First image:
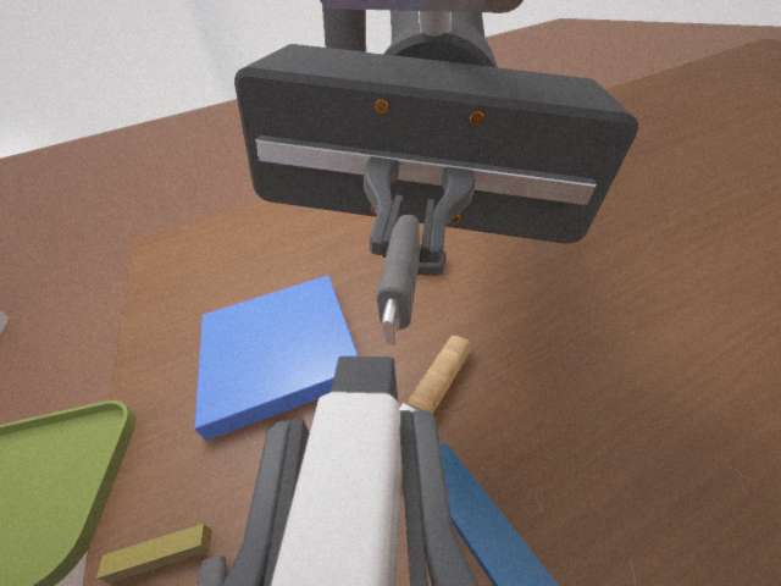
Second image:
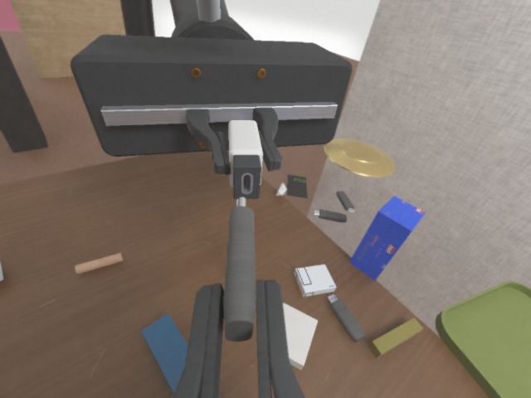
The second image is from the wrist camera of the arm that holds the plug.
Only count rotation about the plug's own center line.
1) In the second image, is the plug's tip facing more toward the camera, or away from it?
away
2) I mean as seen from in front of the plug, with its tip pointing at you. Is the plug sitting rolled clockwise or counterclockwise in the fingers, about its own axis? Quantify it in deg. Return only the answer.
counterclockwise, 10°
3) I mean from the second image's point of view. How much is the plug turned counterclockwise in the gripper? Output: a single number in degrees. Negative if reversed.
-10
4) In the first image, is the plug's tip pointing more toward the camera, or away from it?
toward
